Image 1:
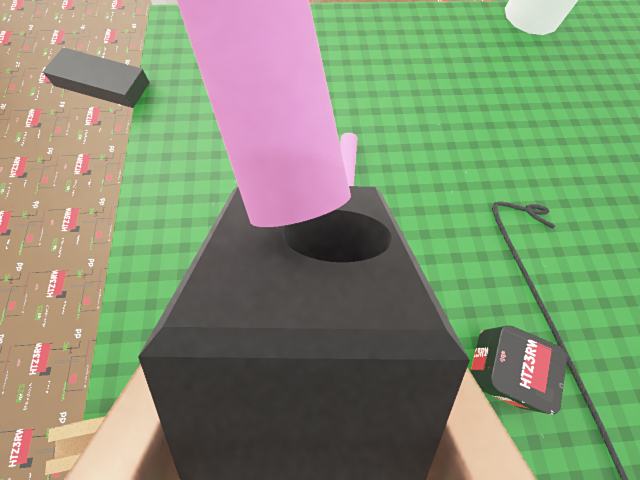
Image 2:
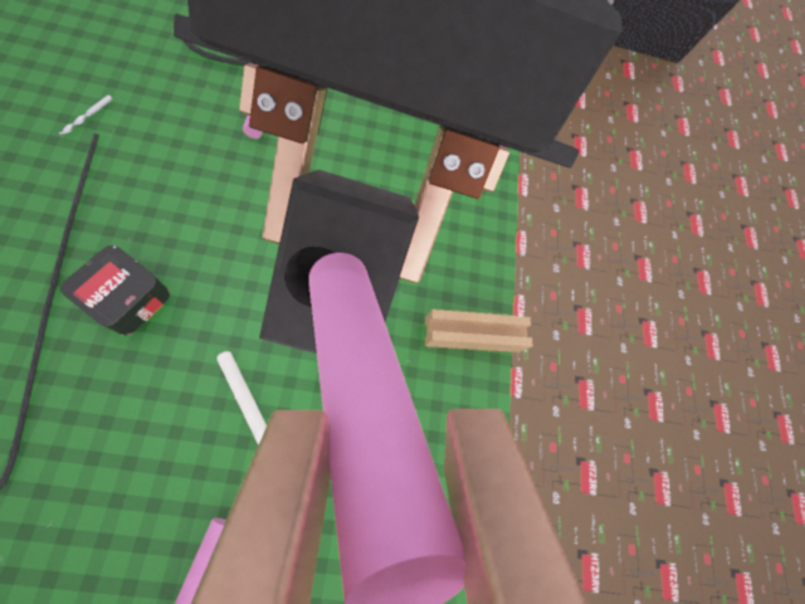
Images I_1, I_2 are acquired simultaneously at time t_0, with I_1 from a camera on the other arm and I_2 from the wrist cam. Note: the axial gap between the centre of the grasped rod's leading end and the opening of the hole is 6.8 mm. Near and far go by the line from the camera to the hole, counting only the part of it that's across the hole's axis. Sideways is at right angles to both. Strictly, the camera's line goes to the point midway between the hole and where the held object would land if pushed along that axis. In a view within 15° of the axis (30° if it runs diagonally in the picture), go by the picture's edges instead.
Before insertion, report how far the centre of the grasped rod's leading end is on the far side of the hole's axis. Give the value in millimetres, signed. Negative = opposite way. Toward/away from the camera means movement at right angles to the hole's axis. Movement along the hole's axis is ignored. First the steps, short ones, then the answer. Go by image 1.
Image 1: tip at [300, 206], hole at [336, 232]
Image 2: tip at [338, 279], hole at [316, 278]
Let g be the gap along the axis, d the offset away from image 1's camera, and s the offset to the right in image 1
s ≈ -6.5 mm
In image 1 it looks 3.8 mm out along the axis: 0.88 g + 0.47 d + 0.03 s = 3.8
In image 2 it looks -2.7 mm out along the axis: 0.34 g + 0.93 d + 0.16 s = -2.7
Solving: g = 6.8 mm, d = -4.3 mm
=> -4.3
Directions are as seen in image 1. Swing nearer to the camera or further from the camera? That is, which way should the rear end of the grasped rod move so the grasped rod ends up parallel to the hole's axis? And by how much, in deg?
Nearer, 8 degrees
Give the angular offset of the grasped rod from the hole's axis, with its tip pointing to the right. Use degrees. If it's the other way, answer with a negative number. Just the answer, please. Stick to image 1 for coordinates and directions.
16
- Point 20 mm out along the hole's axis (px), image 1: [343, 119]
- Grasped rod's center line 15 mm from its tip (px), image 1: [274, 112]
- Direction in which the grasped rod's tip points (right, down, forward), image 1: [0.25, 0.91, 0.33]
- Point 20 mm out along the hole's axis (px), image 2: [304, 301]
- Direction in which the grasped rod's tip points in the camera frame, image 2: [-0.22, -0.53, 0.82]
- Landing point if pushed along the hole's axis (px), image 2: [341, 272]
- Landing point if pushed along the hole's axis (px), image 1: [299, 242]
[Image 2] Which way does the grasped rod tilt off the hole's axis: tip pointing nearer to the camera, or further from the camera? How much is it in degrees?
Nearer, 7 degrees
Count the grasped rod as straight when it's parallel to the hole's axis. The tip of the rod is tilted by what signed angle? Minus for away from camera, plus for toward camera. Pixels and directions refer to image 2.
+7°
